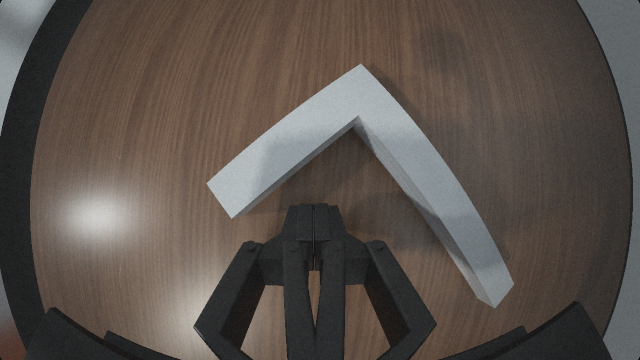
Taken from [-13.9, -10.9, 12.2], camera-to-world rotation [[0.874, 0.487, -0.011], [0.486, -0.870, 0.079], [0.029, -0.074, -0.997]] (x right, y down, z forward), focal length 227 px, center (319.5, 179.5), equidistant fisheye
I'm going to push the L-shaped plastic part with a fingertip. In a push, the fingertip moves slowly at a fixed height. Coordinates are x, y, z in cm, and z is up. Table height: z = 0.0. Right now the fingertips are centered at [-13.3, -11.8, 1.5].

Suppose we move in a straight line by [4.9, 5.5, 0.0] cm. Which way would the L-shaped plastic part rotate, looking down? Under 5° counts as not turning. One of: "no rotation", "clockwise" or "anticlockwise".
no rotation

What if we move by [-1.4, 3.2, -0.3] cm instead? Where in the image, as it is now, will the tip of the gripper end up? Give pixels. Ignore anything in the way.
[320, 148]
